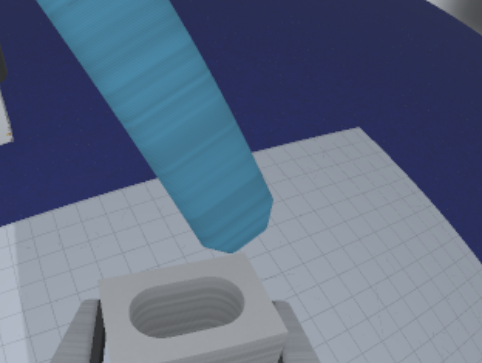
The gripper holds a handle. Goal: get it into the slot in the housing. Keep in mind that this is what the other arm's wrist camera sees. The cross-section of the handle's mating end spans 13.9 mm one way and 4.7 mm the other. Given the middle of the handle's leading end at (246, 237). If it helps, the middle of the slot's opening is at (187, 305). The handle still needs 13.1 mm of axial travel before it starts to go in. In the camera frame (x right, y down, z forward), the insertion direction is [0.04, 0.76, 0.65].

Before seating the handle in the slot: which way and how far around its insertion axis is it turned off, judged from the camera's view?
counterclockwise 8°

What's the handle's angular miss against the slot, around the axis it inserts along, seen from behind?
8 degrees counterclockwise

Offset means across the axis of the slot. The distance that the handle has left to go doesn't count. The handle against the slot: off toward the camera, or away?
away

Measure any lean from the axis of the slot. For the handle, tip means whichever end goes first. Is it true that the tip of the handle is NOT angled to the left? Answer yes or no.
yes
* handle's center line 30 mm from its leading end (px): (155, 78)
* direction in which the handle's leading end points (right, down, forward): [0.49, 0.68, 0.54]
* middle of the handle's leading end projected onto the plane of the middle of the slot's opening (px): (239, 290)
